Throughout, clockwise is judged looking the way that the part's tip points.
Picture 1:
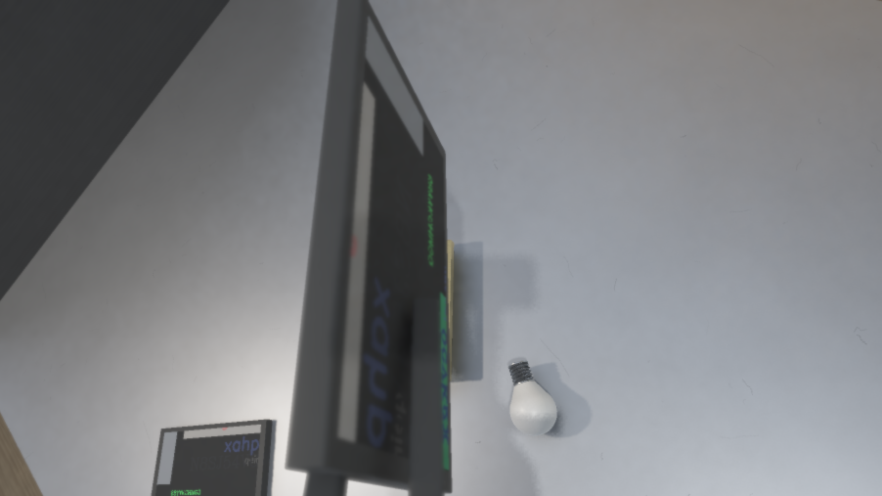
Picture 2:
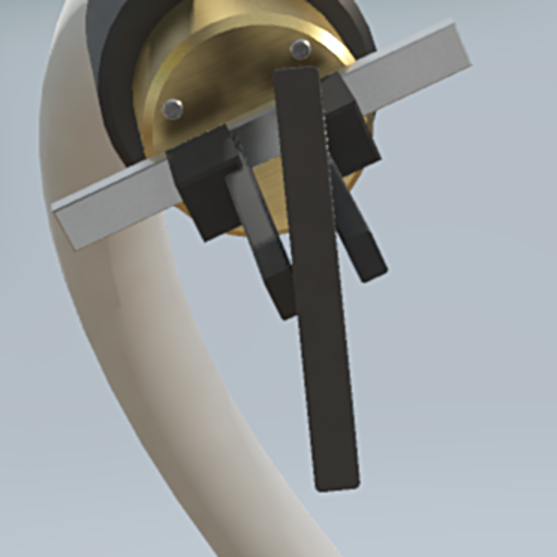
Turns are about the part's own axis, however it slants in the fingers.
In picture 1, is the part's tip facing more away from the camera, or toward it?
away
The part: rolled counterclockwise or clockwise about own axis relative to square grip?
counterclockwise
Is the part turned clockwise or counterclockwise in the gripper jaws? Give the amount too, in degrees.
counterclockwise, 20°
